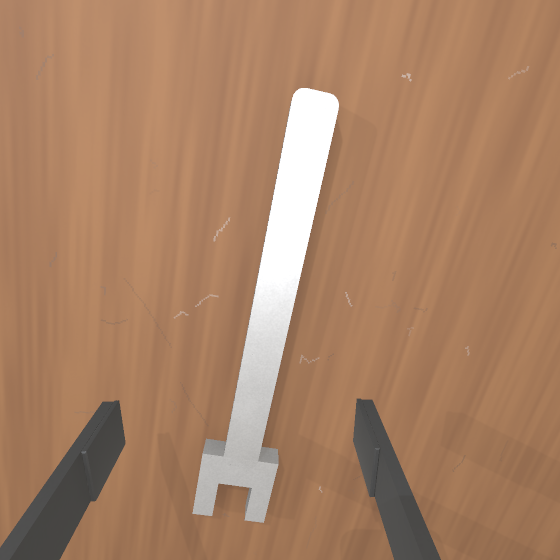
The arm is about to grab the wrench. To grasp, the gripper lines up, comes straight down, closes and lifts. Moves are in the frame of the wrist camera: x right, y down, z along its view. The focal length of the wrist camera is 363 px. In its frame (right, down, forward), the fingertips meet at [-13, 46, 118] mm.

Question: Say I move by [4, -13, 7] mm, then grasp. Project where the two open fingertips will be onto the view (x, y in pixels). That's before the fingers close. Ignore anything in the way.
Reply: [143, 375] and [361, 373]

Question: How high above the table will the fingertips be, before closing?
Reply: 14 mm

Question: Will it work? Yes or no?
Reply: No

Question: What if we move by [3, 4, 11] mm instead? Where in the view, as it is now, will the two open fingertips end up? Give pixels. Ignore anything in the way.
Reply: [145, 419] and [356, 417]

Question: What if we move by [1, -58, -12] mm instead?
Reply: [108, 236] and [366, 236]

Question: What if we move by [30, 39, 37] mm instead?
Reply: [230, 478] and [405, 476]
